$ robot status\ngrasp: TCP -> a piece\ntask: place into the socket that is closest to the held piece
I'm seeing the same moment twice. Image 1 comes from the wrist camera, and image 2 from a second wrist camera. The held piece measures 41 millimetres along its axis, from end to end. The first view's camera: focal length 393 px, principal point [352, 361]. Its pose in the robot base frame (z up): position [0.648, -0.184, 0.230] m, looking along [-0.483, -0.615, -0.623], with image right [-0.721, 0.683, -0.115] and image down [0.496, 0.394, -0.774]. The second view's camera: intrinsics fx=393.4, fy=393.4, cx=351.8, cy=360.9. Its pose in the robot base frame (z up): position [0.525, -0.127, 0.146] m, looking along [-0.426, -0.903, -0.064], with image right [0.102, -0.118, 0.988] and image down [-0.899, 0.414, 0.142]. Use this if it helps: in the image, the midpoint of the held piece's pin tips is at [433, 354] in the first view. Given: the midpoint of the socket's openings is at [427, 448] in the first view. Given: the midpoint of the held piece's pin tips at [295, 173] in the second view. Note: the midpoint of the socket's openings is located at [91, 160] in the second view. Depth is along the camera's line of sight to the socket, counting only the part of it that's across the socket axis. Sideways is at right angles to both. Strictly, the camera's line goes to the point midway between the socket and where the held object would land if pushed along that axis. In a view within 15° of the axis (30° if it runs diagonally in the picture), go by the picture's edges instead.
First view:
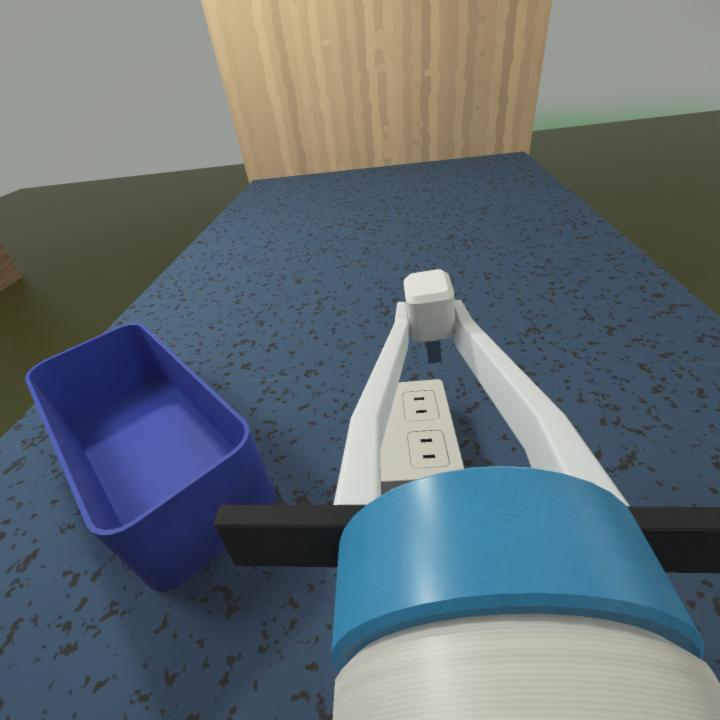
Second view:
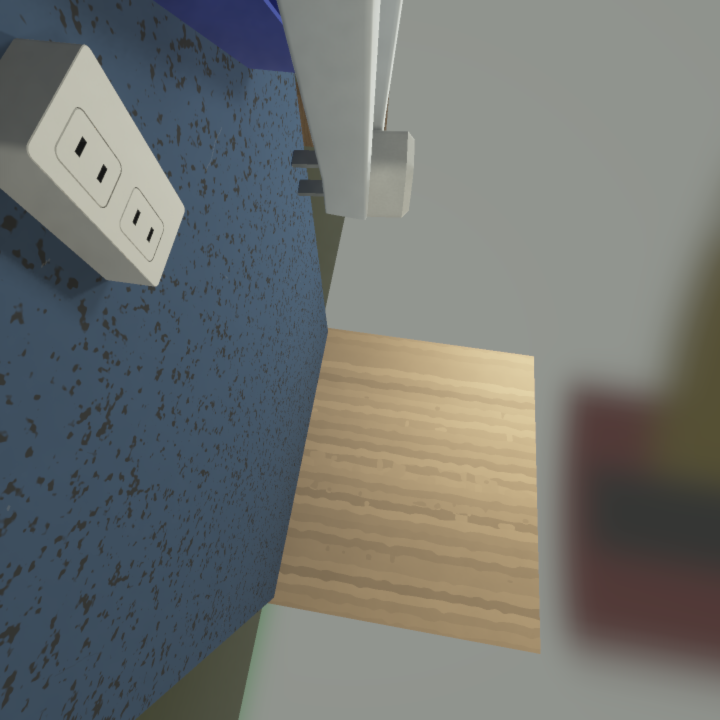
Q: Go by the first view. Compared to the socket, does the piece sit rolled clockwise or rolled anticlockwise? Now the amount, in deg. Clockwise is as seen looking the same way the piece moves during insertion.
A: clockwise, 1.8°

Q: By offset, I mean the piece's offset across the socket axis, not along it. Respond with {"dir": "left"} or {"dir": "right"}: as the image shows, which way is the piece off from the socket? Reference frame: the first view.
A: {"dir": "right"}

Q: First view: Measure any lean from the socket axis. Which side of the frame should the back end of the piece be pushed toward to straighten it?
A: Right

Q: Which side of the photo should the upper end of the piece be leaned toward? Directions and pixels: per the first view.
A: The right.

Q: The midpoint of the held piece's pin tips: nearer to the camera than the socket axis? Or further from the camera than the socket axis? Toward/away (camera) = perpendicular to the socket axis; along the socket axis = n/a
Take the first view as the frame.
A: nearer

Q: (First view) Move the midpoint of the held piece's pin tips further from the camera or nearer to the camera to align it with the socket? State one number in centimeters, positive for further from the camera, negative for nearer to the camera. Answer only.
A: 0.64

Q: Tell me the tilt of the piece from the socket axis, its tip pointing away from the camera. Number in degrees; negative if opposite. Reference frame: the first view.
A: 2.5

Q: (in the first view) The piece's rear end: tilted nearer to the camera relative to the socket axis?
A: yes
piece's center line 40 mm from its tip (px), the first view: [427, 283]
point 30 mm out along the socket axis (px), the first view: [427, 415]
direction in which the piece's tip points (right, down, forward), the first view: [0.19, 0.74, 0.64]
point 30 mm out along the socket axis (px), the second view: [166, 169]
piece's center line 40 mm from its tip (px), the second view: [409, 176]
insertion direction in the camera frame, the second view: [-0.99, -0.14, 0.06]
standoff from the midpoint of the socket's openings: 8.13 cm
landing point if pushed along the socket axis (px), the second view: [78, 148]
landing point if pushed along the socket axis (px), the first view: [431, 456]

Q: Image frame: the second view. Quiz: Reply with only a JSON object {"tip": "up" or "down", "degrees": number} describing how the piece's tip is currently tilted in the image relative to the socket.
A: {"tip": "down", "degrees": 4.5}
